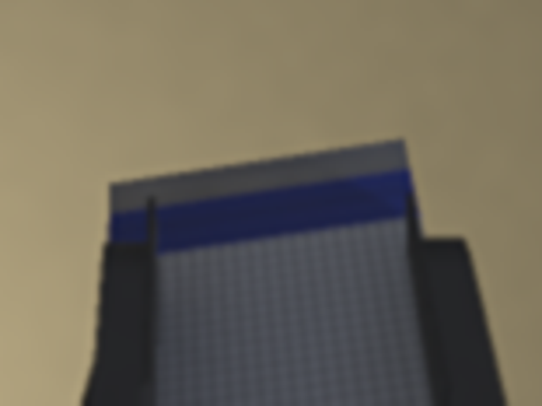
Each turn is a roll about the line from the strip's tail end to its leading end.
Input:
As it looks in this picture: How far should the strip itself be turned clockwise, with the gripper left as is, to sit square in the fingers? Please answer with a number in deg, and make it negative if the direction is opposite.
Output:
8.7
